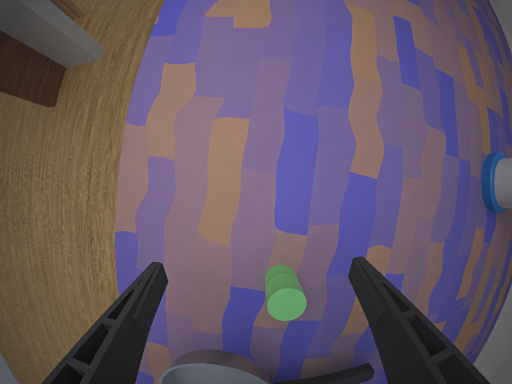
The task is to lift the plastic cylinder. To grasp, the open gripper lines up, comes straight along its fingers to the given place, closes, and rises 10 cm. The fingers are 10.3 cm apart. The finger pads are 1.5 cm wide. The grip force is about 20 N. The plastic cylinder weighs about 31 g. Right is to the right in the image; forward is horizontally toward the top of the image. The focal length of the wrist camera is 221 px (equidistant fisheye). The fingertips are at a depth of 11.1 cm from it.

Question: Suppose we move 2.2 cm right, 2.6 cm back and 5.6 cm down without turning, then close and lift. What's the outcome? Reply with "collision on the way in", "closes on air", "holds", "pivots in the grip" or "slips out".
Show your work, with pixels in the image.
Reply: Open fingertips: [220, 276] and [344, 270]
Their height above the table: 2.9 cm
Way in: clear.
The fingers overlap it by 2.2 cm from their tips.
Width at the pads: 2.8 cm
Once gripped, the pads press on it about 15° from head-on.
Weight: about 31 g
Center of mass: [283, 290]
The pads can hold that.
Answer: holds

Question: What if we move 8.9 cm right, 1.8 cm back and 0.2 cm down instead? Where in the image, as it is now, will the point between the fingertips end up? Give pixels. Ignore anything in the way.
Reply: [395, 286]

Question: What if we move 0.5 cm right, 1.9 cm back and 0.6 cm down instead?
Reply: [266, 298]

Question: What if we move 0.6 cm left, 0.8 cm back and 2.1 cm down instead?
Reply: [248, 271]

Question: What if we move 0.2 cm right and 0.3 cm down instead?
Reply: [260, 272]

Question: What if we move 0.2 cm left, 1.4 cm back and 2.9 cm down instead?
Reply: [254, 276]

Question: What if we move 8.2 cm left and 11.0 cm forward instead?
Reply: [122, 81]

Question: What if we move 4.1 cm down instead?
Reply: [257, 251]

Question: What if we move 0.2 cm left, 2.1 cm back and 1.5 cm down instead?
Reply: [254, 294]
